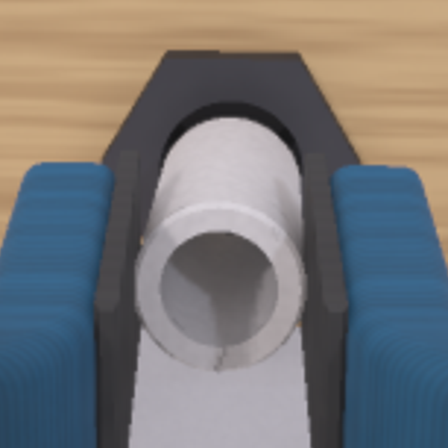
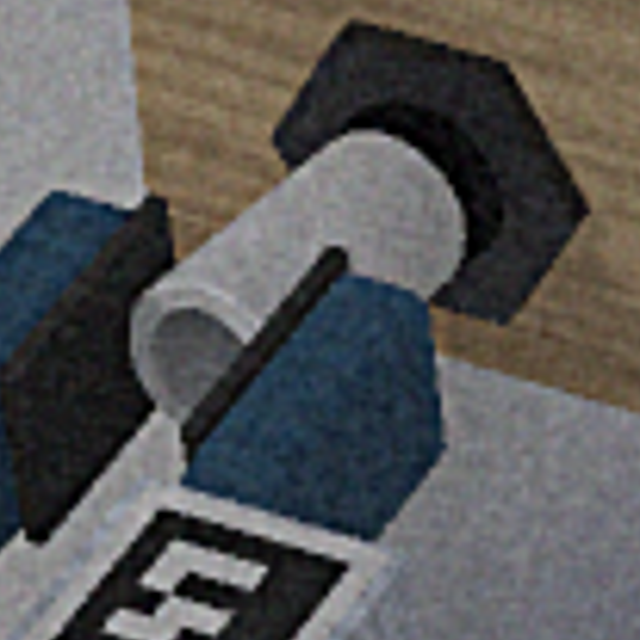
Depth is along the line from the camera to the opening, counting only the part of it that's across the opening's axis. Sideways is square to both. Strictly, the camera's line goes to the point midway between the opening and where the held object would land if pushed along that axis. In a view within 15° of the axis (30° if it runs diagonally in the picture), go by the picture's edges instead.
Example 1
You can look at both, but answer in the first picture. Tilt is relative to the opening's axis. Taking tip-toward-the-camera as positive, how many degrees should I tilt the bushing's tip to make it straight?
6.0 degrees
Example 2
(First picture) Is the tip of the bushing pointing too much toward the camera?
No
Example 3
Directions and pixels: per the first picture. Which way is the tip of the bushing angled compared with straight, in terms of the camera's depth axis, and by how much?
Away from the camera, 6.0°
